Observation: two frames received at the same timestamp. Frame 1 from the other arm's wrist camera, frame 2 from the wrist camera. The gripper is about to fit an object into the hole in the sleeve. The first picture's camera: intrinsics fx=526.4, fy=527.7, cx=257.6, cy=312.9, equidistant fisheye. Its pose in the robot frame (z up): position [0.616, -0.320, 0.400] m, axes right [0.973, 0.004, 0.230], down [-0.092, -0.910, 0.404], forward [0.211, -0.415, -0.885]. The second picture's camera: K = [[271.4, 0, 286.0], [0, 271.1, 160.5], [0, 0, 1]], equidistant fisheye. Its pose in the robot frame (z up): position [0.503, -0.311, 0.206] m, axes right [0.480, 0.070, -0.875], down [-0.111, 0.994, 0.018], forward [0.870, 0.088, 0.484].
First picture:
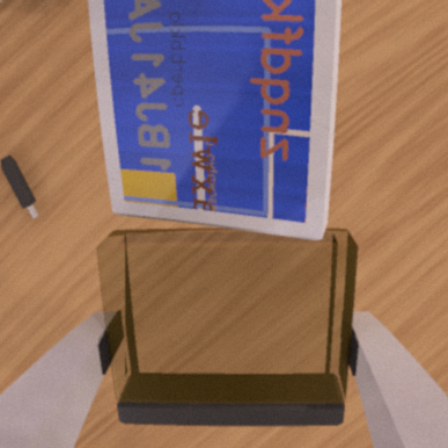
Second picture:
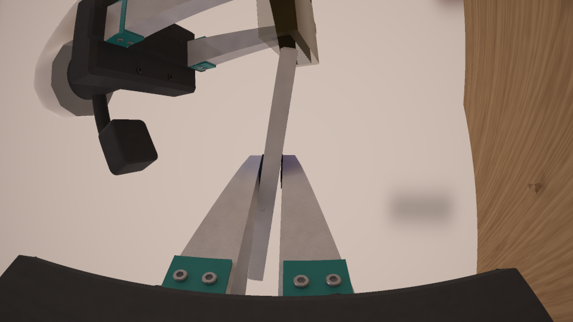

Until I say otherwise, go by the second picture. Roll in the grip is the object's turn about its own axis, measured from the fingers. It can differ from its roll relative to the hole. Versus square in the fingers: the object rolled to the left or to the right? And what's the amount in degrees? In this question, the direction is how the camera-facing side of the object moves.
0°
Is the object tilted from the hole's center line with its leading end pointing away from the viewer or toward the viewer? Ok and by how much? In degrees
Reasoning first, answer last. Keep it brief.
If it were straight, the object would be seen about 73° from end-on
It's seen about 77° from end-on
Its rear end leans 77 - 73 = 4° away from the viewer, so its leading end points toward the viewer
Final answer: 4° toward
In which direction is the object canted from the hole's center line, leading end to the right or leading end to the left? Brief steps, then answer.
Leading end at x=289, y=59
50 mm back along its center line: x=275, y=147
If it were straight, that would be at x=297, y=148
The difference has a component of 21.6 px to the left
At about 1.81 px/mm, that's 21.6 / 1.81 = 11.9 mm
Its rear end leans asin(11.9 / 50) = 14° that way, so its leading end points to the right
Final answer: Right
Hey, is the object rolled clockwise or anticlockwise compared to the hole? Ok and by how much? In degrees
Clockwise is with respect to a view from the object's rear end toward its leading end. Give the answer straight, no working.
15° clockwise
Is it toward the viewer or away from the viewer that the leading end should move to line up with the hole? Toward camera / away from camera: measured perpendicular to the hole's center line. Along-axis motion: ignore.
Away
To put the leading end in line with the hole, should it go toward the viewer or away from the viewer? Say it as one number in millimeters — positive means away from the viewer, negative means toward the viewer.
1.9
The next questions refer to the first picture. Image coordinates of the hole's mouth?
x=227, y=236
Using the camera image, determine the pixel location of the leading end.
x=216, y=221
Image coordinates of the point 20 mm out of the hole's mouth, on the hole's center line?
x=225, y=159
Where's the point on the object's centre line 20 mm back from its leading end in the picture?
x=213, y=146
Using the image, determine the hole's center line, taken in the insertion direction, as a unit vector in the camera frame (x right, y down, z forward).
[0.00, 0.92, 0.40]
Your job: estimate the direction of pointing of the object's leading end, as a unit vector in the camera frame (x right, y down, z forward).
[0.00, 0.79, 0.61]
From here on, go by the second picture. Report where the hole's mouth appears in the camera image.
x=294, y=52
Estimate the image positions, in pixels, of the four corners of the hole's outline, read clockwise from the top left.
x=270, y=38, x=289, y=34, x=311, y=63, x=297, y=65
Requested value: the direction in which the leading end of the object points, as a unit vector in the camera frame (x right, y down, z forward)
[0.15, -0.98, -0.15]
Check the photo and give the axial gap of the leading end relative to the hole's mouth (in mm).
4.7
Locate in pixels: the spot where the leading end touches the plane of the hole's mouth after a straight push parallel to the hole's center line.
x=288, y=51
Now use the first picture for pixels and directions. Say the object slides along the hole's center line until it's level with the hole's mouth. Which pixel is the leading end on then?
x=216, y=239
